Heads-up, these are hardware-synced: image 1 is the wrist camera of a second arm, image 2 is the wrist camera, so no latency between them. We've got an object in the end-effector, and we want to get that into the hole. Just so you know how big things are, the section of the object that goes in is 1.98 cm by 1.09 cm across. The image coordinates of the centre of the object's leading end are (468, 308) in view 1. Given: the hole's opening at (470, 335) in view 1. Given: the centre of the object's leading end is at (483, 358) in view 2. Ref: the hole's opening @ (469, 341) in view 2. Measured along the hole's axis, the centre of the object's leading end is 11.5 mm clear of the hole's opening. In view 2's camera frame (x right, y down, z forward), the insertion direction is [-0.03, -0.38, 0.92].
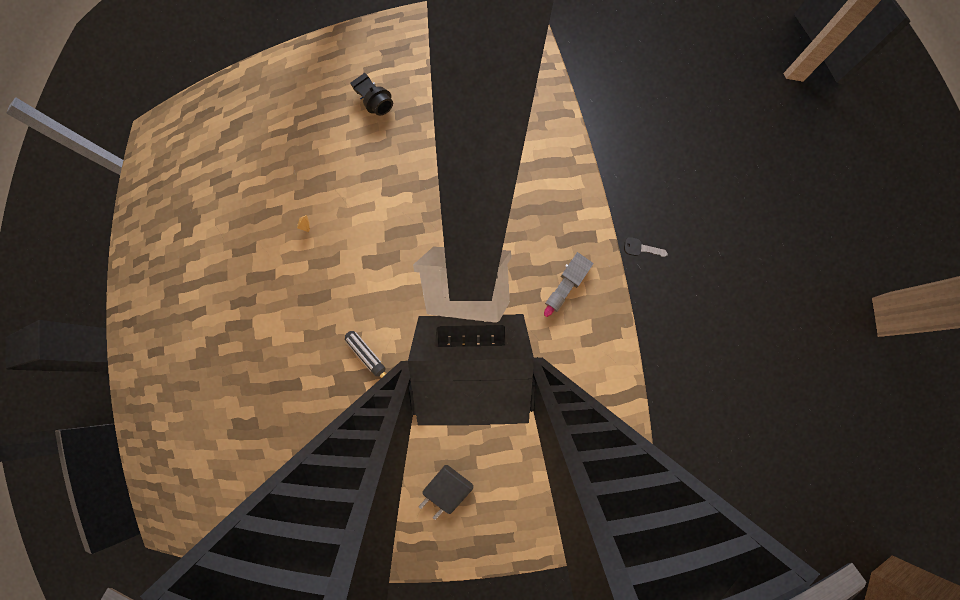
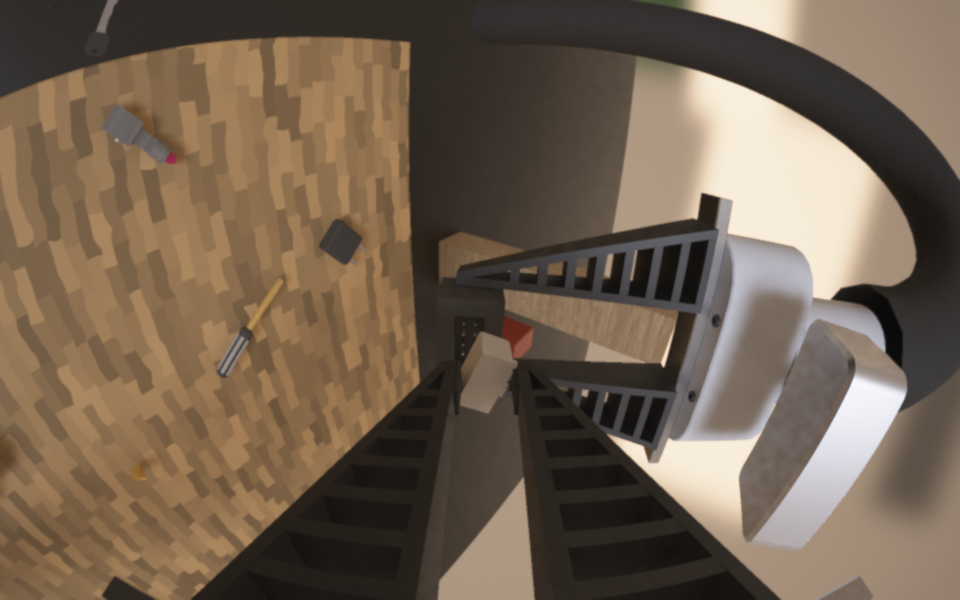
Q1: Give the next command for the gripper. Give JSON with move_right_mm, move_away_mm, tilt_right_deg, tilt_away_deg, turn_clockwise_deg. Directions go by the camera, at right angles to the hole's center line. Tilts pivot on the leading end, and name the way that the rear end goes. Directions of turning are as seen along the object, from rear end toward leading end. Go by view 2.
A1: {"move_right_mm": -4.9, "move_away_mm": -0.6, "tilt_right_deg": -3, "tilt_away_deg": -4, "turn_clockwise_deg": -21}

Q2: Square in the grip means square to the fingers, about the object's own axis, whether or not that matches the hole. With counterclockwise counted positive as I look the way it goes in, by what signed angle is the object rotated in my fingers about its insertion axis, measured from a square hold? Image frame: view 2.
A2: -24.7°

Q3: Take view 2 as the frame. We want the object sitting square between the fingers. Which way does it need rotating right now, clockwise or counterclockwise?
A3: It needs rotating counterclockwise, by 24.7°.
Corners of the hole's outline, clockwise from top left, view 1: (437, 326), (504, 324), (507, 345), (433, 347)
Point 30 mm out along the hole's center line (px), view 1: (468, 233)
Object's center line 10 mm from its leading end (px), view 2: (484, 376)
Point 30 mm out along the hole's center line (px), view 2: (467, 388)
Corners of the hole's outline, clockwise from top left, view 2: (454, 315), (486, 317), (482, 366), (452, 364)
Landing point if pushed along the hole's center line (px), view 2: (482, 343)
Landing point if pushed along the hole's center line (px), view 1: (469, 345)

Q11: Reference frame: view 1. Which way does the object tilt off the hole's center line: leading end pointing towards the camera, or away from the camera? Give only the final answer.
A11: Away
